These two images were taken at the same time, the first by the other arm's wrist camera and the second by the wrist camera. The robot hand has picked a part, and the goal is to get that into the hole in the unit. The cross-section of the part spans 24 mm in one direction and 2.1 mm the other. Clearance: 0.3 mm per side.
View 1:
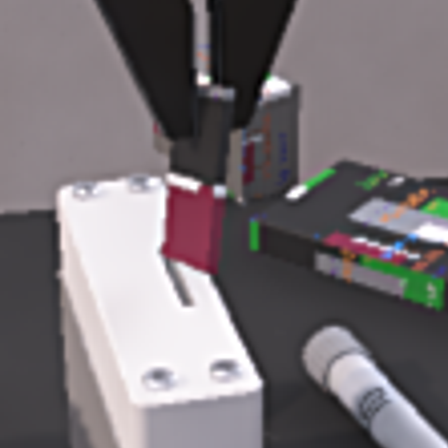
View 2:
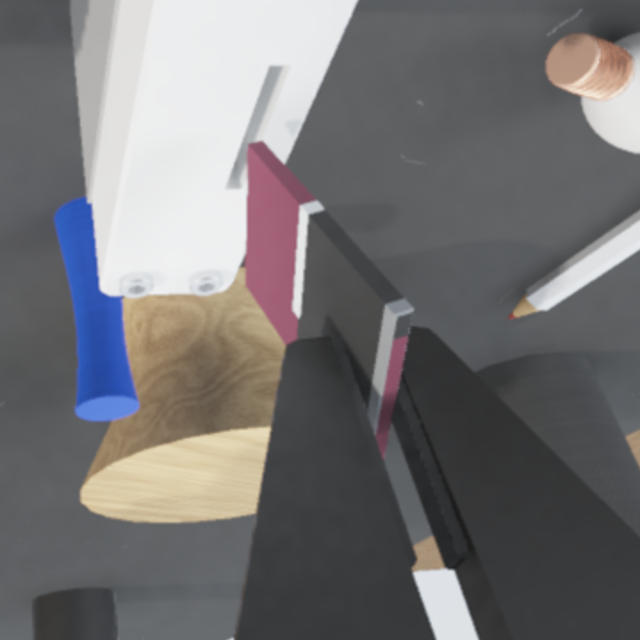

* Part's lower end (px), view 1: (188, 265)
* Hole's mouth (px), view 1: (175, 275)
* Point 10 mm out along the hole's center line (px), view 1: (174, 228)
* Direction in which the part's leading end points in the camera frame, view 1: [-0.08, 0.95, 0.30]
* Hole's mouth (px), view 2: (254, 133)
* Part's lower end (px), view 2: (252, 215)
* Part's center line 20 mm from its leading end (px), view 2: (329, 316)
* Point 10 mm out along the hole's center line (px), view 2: (271, 195)
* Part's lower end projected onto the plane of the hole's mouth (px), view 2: (242, 175)
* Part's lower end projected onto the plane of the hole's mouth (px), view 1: (188, 297)
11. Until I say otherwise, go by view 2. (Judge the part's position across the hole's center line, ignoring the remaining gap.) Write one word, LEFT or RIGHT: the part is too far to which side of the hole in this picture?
LEFT
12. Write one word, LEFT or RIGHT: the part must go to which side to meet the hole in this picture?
RIGHT
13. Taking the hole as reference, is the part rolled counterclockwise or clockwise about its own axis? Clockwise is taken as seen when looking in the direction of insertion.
Counterclockwise
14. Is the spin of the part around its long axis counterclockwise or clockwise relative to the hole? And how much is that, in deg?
7° counterclockwise
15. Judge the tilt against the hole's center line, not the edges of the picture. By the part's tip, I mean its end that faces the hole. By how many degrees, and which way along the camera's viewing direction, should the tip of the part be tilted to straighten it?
14° toward the camera
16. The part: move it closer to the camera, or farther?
Closer
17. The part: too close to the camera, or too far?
Too far
